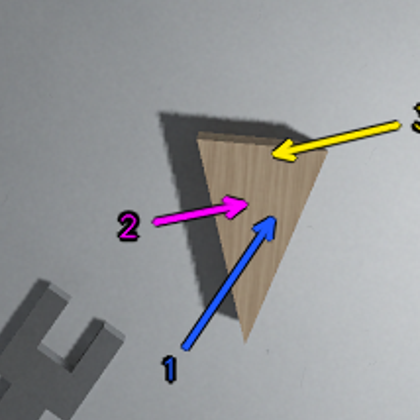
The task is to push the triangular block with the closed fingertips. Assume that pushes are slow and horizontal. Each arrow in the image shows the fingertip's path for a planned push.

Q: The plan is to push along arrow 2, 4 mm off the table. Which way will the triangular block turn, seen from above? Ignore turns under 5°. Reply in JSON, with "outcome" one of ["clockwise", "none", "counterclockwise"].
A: {"outcome": "none"}
